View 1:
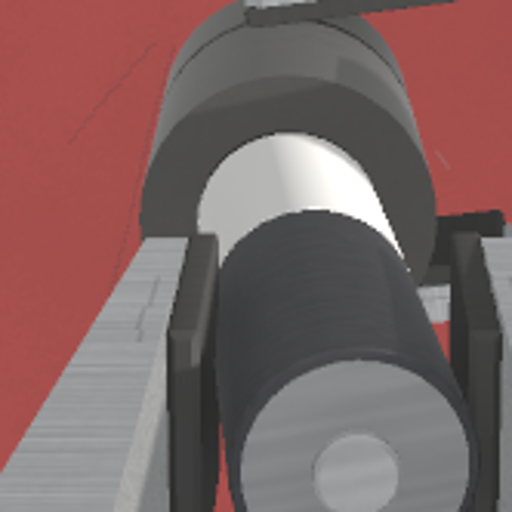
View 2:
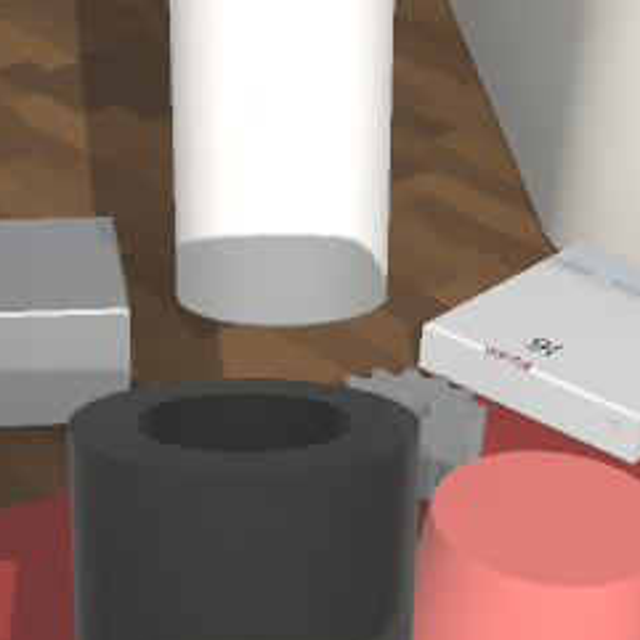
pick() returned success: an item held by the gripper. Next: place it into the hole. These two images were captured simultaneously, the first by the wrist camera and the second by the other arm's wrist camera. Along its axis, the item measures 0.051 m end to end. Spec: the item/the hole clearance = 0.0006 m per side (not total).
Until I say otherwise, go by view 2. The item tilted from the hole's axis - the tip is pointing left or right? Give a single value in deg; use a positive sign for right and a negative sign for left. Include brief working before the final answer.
Tip at [281, 300]
10 mm back along its center line: [281, 152]
If it were straight, that would be at [283, 150]
The difference has a component of 1.5 px left
At about 15.13 px/mm, that's 1.5 / 15.13 = 0.1 mm
Its tail end leans asin(0.1 / 10) = 1° that way, so its tip points right
So: 1
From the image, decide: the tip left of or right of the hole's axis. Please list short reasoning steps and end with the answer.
Tip at [281, 300], hole at [244, 421]
Gap along the axis ≈ 8.7 mm
Pushed straight in, it lands at [280, 422]
Its miss has a component of 36.6 px right
Scale that way ≈ 14.22 px/mm
Offset = 36.6 / 14.22 = 2.6 mm
So: Right
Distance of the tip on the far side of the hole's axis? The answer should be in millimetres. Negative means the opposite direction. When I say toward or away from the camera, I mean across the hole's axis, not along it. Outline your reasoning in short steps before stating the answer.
View 2: tip at [281, 300], hole at [244, 421]
View 1: tip at [288, 220], hole at [288, 220]
Let g be the gap along the axis, d the offset away from view 2's camera, and s the offset to the right in view 2
s ≈ 2.6 mm
In view 2 it looks 8.3 mm out along the axis: 0.96 g + 0.27 d = 8.3
In view 1 it looks 0.0 mm across the axis (right is positive): -0.99 d - 0.12 s = 0.0
Solving: g = 8.7 mm, d = -0.3 mm
So: -0.3
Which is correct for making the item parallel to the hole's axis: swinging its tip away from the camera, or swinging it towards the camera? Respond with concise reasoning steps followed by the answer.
If it were straight, the item would be seen about 78° from end-on
It's seen about 74° from end-on
Its tail end leans 78 - 74 = 4° towards the camera, so its tip points away from the camera
So: Towards
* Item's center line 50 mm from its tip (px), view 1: [355, 469]
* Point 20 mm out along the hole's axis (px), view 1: [290, 296]
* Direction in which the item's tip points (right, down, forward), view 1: [-0.11, -0.25, 0.96]
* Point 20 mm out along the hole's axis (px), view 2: [244, 129]
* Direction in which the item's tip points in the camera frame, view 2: [0.01, 0.90, 0.44]
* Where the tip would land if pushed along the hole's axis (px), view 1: [287, 190]
